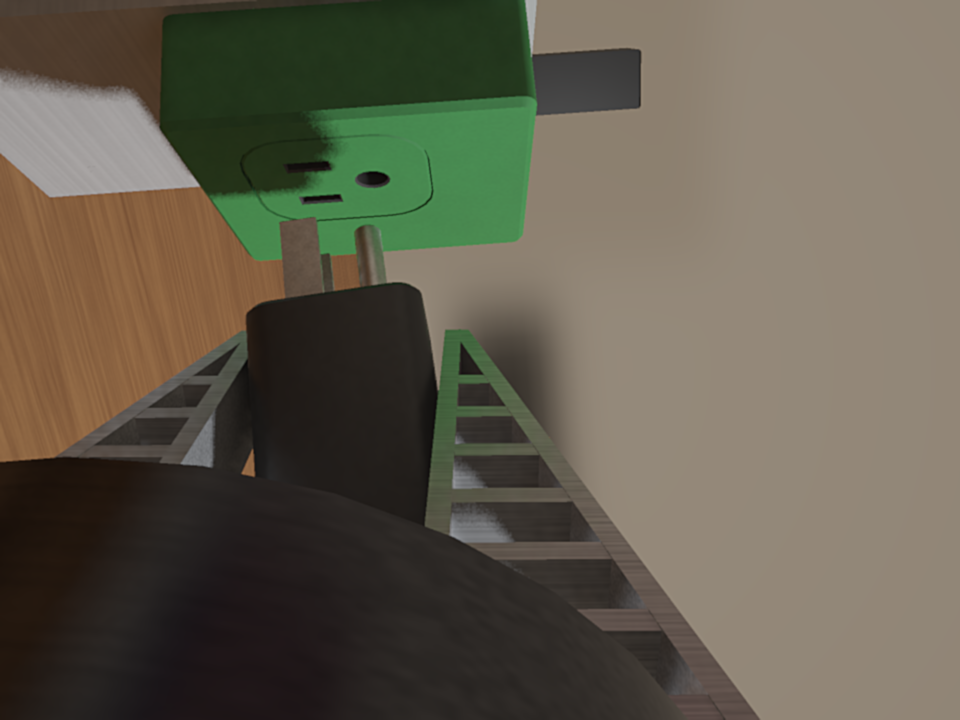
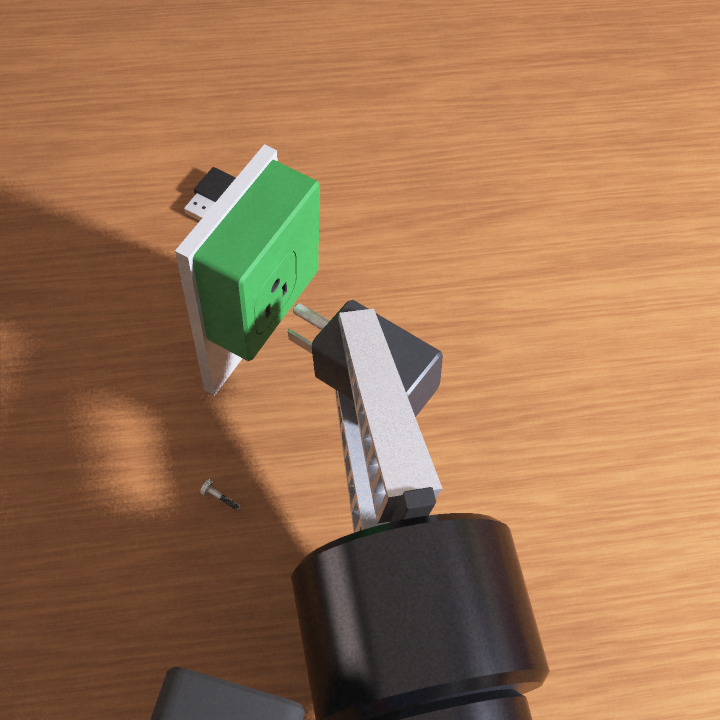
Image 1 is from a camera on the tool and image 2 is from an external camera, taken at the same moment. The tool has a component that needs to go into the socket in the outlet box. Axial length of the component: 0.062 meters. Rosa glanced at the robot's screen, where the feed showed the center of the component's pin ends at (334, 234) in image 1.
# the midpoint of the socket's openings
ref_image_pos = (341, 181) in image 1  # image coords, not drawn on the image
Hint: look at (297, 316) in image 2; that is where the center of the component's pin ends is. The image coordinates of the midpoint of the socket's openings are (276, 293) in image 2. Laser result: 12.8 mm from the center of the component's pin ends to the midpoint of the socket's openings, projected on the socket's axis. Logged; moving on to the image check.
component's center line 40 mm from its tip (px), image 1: (357, 445)
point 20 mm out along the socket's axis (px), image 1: (345, 280)
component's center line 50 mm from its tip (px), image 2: (397, 377)
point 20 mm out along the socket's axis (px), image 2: (317, 315)
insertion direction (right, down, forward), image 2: [-0.87, -0.46, 0.21]
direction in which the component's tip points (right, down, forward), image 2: [-0.81, -0.49, 0.32]
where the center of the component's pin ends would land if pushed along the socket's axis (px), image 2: (270, 302)
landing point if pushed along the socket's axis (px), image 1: (332, 171)

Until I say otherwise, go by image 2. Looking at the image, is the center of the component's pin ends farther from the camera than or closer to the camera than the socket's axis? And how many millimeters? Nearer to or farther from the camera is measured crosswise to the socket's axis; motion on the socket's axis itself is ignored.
closer, 1 mm

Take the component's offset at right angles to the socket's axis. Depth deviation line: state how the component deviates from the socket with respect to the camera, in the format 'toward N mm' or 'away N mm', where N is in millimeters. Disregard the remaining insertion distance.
toward 1 mm

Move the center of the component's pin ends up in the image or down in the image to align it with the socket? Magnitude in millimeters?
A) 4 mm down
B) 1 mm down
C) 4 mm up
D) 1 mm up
C

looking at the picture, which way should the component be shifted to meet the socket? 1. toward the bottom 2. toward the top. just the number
2

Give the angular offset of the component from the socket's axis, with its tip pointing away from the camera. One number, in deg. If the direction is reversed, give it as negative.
+7

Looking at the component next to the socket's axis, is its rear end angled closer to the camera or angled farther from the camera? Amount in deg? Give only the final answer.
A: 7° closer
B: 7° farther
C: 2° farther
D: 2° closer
A

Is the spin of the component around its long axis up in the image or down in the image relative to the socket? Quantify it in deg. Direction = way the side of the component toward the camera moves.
0°
